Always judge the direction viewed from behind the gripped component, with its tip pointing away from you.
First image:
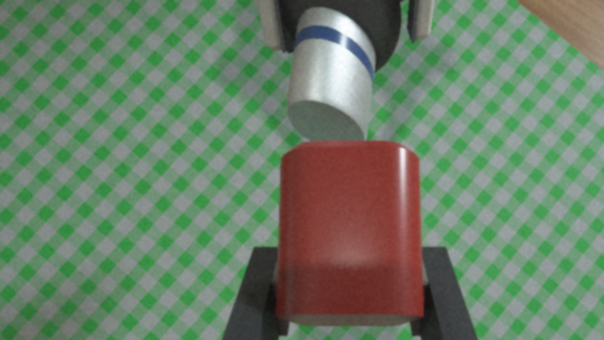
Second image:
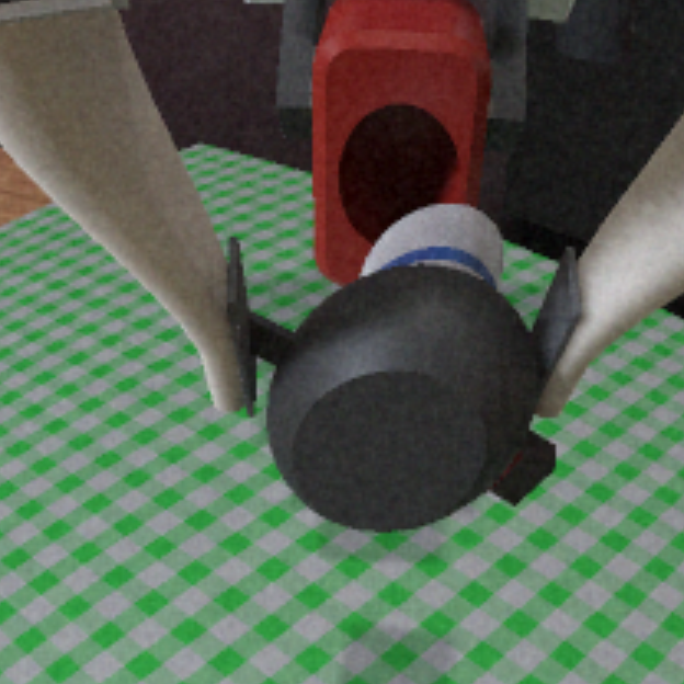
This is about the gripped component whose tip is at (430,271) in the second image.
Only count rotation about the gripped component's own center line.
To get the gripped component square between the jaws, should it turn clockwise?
no

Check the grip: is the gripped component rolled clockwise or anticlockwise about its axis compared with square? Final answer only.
clockwise
